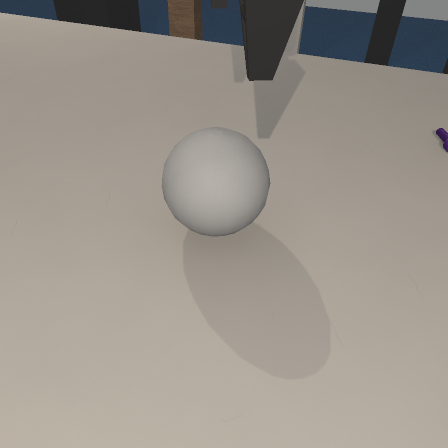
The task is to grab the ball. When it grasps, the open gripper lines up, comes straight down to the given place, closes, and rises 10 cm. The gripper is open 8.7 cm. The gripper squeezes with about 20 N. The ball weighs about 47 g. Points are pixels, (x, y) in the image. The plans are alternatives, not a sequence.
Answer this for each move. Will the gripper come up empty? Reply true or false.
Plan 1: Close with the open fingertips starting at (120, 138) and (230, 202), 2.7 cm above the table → true
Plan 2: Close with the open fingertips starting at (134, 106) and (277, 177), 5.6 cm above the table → true
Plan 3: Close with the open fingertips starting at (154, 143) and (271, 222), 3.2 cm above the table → false
